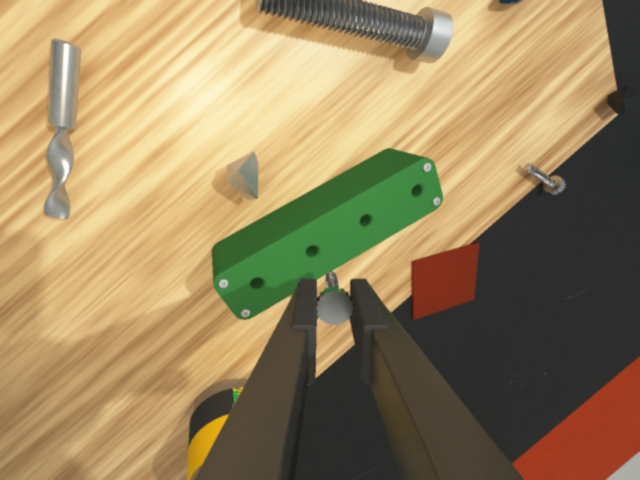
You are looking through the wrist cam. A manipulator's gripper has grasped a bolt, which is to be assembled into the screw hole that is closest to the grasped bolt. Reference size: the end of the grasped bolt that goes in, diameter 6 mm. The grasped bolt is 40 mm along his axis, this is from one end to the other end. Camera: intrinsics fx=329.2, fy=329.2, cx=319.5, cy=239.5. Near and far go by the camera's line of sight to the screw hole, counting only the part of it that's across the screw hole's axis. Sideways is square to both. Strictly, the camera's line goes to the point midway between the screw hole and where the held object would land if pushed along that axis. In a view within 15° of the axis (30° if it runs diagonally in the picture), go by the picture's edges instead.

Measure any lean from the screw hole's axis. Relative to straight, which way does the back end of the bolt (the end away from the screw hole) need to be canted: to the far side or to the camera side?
Far side
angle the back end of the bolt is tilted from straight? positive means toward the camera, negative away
+19.7°
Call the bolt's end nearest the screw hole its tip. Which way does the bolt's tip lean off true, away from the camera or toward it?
Away
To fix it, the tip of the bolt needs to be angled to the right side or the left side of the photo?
It needs to be angled to the left side.
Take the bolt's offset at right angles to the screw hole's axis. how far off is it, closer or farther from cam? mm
farther, 8.0 mm
